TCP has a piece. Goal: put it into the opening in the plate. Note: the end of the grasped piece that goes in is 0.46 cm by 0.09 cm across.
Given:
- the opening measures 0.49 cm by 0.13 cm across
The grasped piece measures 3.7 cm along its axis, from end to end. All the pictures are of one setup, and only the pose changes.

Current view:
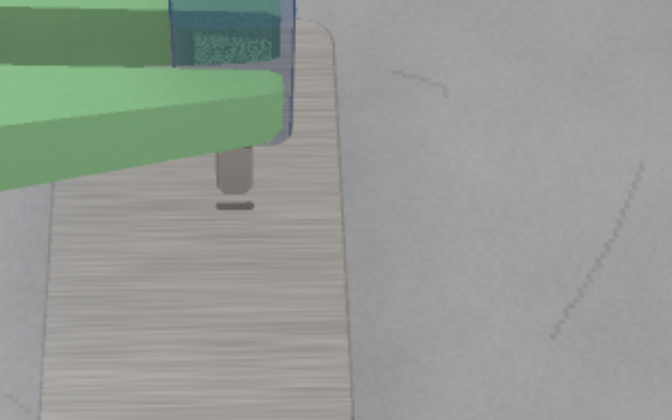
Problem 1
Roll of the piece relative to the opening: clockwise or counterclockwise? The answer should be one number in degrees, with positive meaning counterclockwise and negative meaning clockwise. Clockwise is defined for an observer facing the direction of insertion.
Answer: 0
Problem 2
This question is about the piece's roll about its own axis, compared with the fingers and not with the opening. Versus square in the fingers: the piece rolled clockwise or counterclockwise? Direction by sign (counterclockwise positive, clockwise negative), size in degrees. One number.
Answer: 0

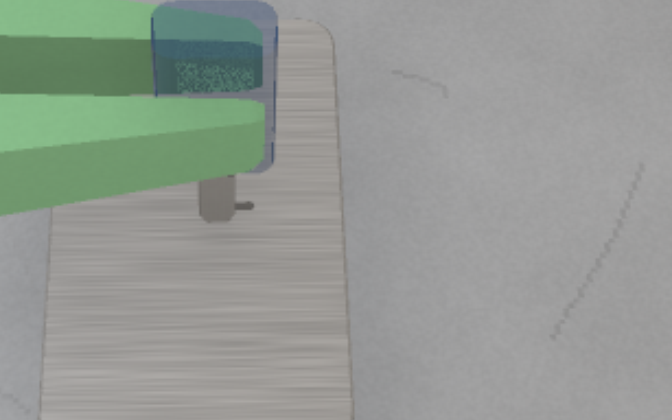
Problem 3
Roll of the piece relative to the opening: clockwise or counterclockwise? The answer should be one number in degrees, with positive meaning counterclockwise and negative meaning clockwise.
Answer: 0
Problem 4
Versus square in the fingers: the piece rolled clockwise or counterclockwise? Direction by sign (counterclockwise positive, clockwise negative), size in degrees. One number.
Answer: 0
